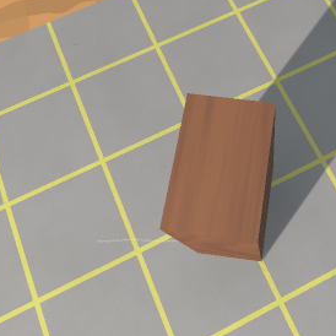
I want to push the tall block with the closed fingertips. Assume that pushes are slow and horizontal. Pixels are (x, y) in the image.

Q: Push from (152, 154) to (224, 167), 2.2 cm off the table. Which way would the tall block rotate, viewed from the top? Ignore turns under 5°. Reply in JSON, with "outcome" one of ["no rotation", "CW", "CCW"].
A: {"outcome": "CW"}
